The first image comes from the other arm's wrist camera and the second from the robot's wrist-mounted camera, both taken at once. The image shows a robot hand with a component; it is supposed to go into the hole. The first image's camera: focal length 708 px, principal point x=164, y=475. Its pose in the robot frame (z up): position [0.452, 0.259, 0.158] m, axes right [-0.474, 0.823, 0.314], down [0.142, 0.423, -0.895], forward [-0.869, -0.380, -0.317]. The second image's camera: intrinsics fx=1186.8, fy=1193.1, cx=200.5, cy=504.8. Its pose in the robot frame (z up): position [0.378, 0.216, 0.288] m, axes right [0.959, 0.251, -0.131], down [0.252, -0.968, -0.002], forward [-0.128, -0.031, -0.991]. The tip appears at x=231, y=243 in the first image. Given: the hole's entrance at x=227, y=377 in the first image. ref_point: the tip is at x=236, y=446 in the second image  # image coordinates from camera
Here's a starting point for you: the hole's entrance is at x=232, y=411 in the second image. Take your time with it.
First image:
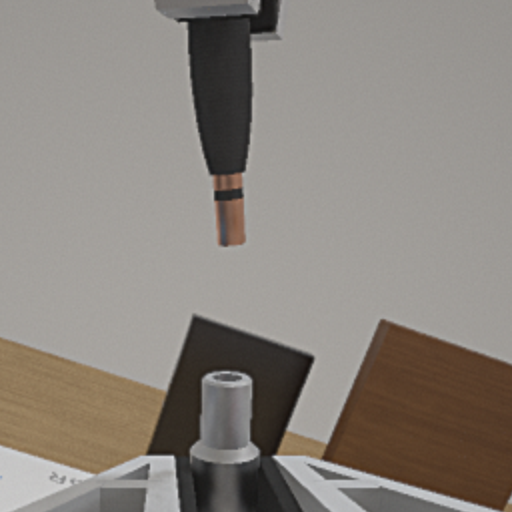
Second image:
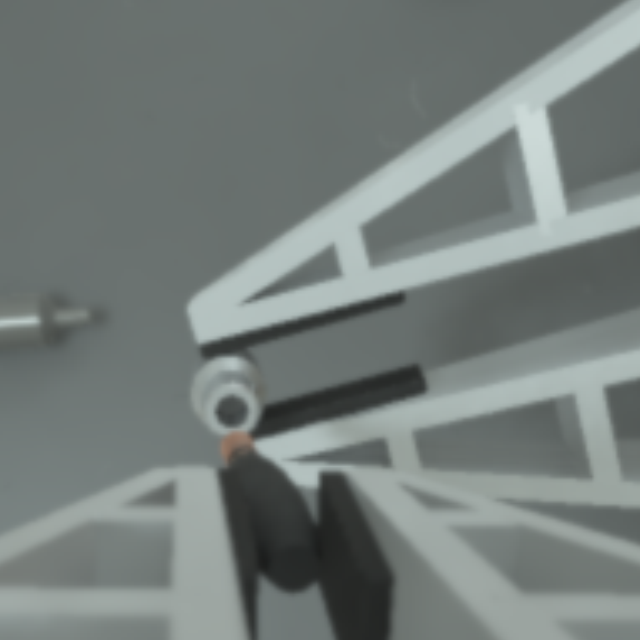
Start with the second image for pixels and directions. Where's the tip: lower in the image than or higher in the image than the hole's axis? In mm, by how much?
Lower, 0.1 mm
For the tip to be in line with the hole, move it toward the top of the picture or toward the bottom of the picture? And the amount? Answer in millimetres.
Up, 0.1 mm
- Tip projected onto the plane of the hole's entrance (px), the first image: x=226, y=377
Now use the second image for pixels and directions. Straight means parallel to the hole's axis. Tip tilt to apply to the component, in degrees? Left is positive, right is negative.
-6°
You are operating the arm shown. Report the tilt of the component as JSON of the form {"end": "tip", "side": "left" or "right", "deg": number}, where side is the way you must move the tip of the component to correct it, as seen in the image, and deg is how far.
{"end": "tip", "side": "right", "deg": 6}
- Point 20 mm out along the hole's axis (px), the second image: x=239, y=450
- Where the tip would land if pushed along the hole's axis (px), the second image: x=230, y=412
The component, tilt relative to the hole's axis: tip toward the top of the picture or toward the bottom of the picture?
Up
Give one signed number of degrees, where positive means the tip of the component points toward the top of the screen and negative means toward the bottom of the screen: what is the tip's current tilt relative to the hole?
5
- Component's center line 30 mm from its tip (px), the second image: x=288, y=556
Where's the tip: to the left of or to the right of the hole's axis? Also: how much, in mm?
Left, 0.2 mm
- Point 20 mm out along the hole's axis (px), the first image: x=232, y=225
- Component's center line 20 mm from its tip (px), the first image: x=220, y=66
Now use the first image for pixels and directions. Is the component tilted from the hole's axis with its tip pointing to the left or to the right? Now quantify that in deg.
Right, 6°
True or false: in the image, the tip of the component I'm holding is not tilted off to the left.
True
